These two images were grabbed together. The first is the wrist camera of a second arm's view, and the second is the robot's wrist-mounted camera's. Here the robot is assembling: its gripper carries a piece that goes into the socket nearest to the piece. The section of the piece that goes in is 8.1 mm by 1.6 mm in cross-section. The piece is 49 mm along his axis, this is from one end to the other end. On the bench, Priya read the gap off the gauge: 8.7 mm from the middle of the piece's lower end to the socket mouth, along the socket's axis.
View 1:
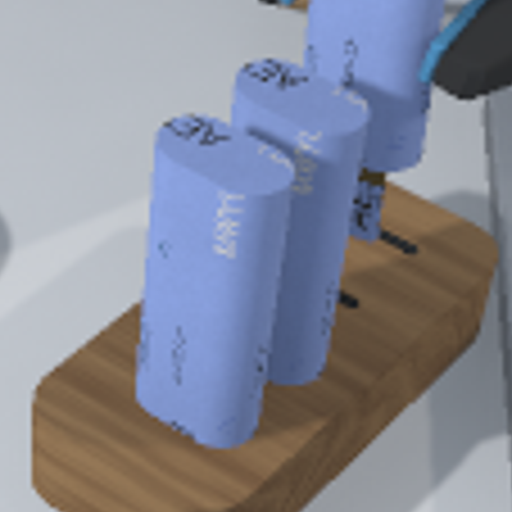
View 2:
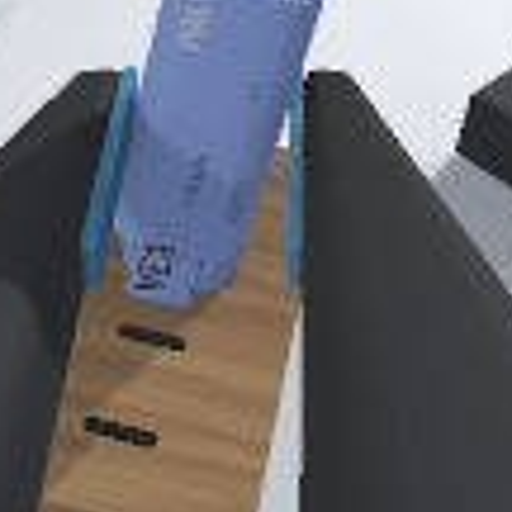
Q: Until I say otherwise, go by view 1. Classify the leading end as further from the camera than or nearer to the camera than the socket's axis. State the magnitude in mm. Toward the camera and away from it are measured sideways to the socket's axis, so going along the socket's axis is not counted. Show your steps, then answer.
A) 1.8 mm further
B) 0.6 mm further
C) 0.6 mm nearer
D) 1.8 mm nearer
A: View 1: leading end at (347, 230), socket at (330, 291)
View 2: leading end at (157, 296), socket at (152, 337)
Let g be the gap along the axis, d the offset away from view 1's camera, and s the offset to the right in view 1
s ≈ 0.9 mm
In view 1 it looks 7.8 mm out along the axis: 0.76 g + 0.64 d = 7.8
In view 2 it looks 4.6 mm out along the axis: 0.69 g - 0.68 d - 0.25 s = 4.6
Solving: g = 8.8 mm, d = 1.8 mm
=> A
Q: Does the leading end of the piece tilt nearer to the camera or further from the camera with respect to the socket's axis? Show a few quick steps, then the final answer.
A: If it were straight, the piece would be seen about 52° from end-on
It's seen about 58° from end-on
Its upper end leans 58 - 52 = 6° further from the camera, so its leading end points nearer to the camera
=> Nearer
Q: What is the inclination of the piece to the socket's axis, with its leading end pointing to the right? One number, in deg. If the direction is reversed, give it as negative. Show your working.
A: Leading end at (347, 230)
20 mm back along its center line: (365, 86)
If it were straight, that would be at (371, 96)
The difference has a component of 7.4 px to the left
At about 8.53 px/mm, that's 7.4 / 8.53 = 0.9 mm
Its upper end leans asin(0.9 / 20) = 3° that way, so its leading end points to the right
=> 3
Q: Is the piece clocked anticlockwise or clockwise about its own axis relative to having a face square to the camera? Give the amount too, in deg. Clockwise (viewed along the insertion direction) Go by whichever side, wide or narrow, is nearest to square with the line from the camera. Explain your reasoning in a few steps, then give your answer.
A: Across its leading end, its midline runs from (321, 220) to (374, 240)
Square to the camera, that would run from (317, 227) to (378, 234)
So it's rolled about 25° clockwise
=> Clockwise, 25°
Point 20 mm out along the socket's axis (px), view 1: (352, 164)
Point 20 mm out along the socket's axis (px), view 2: (174, 211)
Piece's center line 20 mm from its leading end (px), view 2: (192, 175)
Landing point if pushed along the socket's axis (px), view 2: (148, 349)
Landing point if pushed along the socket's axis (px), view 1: (338, 283)
